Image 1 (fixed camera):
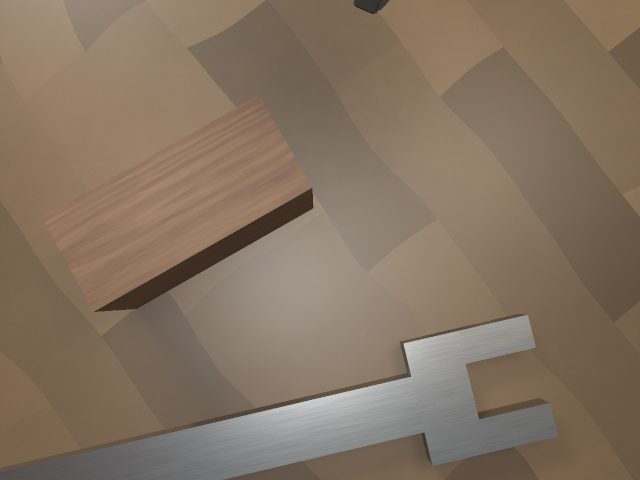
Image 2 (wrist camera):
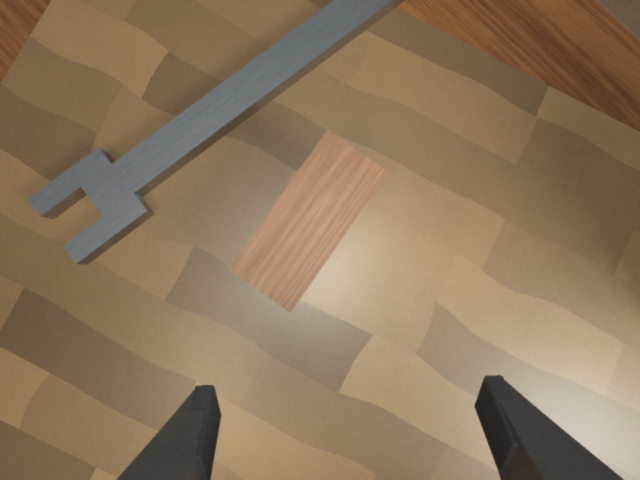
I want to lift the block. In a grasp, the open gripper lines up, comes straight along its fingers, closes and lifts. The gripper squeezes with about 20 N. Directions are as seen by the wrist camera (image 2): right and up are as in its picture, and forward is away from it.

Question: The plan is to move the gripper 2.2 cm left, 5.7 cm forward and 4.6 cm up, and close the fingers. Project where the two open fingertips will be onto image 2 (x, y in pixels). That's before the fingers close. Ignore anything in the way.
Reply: (197, 237) and (374, 233)

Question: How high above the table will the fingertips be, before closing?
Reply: 3.0 cm

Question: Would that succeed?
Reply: Yes
